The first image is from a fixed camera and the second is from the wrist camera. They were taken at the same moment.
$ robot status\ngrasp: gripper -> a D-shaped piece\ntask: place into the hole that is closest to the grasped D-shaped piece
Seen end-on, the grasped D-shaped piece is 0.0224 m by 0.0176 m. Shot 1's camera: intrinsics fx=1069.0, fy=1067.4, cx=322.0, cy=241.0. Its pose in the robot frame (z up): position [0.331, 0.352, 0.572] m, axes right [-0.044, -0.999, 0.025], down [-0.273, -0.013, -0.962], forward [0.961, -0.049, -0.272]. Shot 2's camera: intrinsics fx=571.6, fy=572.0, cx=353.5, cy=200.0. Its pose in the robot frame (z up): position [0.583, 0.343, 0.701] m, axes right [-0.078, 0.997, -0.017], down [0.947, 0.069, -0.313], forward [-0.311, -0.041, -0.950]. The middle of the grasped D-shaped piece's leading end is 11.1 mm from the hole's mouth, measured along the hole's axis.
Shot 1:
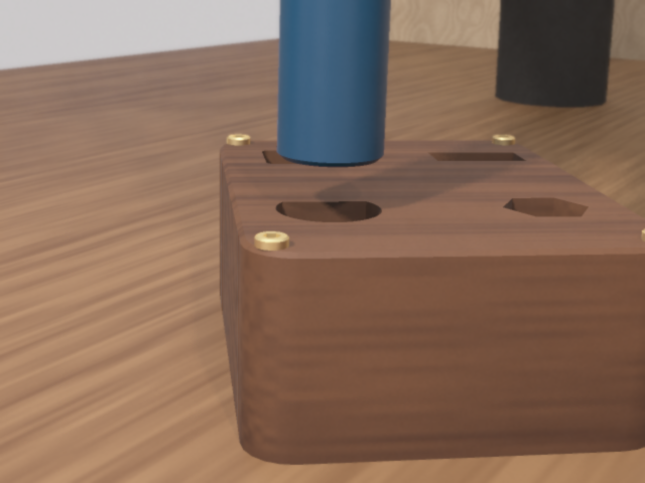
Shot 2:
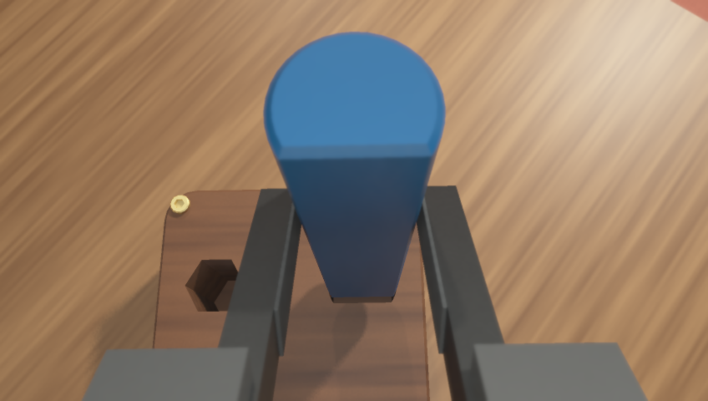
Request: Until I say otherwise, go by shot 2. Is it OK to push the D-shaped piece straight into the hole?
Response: Yes. It's lined up and straight, so guide it straight in.
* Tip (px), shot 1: [330, 157]
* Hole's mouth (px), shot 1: [328, 208]
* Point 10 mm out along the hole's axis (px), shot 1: [330, 162]
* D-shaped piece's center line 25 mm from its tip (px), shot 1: [334, 36]
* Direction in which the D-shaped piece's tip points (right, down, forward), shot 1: [-0.03, 0.96, 0.27]
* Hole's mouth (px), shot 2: [362, 282]
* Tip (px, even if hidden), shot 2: [362, 276]
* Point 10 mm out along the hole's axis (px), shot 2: [362, 277]
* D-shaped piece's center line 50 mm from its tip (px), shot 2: [360, 234]
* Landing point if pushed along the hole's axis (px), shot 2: [362, 282]
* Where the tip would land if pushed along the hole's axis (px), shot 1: [328, 208]
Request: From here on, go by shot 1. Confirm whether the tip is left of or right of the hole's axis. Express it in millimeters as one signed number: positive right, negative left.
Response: 0
